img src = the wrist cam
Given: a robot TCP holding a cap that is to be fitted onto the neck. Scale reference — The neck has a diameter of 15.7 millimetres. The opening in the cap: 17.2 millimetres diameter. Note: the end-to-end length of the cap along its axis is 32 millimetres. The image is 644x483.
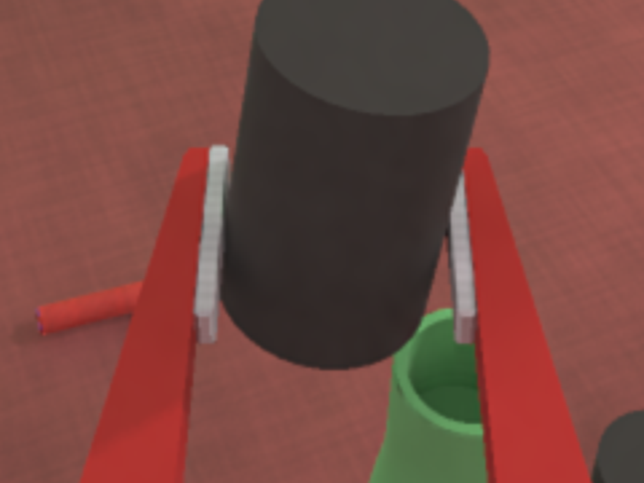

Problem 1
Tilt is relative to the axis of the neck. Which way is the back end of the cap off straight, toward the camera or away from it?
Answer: Away from the camera, by 3.7°.
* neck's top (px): (468, 368)
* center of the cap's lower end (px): (321, 284)
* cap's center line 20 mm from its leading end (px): (352, 132)
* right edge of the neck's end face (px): (545, 378)
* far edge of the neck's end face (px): (471, 306)
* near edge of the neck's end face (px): (465, 436)
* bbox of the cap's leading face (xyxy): [216, 206, 426, 371]
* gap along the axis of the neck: 9 mm
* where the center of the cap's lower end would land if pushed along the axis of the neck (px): (318, 345)
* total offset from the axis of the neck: 16 mm
